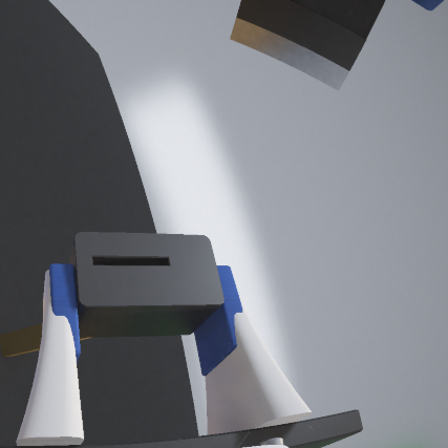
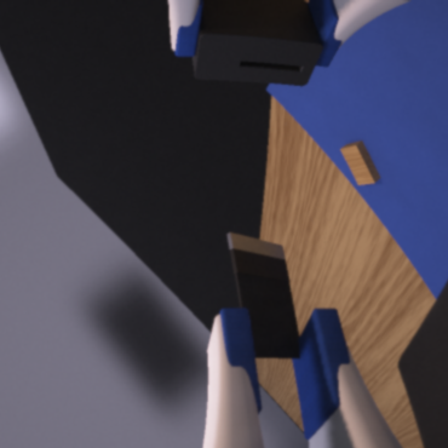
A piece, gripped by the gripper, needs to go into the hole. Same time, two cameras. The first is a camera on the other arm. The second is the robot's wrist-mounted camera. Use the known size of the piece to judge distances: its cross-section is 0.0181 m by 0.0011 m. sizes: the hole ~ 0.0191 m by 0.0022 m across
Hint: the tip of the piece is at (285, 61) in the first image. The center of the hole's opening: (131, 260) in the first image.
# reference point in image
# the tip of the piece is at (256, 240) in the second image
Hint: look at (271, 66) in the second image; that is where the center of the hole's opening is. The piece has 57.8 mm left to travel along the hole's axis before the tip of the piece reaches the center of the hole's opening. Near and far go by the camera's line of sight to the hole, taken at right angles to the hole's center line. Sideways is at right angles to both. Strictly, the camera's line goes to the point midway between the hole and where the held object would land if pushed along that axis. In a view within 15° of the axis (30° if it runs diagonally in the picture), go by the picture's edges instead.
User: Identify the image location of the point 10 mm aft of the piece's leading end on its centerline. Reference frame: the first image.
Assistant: (308, 7)
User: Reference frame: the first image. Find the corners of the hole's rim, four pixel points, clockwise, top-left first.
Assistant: (92, 256), (167, 257), (169, 265), (93, 264)
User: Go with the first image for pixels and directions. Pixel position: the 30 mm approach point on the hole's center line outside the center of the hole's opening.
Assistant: (167, 178)
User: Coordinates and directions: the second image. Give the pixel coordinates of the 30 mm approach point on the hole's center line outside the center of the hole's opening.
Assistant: (288, 146)
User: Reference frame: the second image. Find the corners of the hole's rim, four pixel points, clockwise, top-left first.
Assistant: (241, 61), (302, 67), (300, 71), (240, 66)
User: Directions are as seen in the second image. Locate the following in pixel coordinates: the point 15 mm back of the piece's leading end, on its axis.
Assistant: (267, 297)
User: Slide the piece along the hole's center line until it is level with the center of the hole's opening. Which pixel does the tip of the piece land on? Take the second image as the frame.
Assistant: (232, 65)
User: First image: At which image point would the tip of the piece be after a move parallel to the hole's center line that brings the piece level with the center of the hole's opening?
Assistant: (177, 258)
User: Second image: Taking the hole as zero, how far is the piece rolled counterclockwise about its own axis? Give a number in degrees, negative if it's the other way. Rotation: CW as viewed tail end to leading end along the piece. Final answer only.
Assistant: -30
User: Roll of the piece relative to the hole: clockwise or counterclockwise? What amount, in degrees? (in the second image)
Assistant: 30 degrees clockwise
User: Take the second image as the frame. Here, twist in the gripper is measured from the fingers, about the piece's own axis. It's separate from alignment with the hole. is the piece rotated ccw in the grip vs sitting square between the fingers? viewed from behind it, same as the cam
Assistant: no
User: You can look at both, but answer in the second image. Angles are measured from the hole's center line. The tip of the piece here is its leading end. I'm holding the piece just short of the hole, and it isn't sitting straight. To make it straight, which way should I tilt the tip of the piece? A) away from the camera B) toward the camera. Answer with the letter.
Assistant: B
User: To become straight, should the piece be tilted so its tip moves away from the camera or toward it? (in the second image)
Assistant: It should be tilted so its tip moves toward the camera.
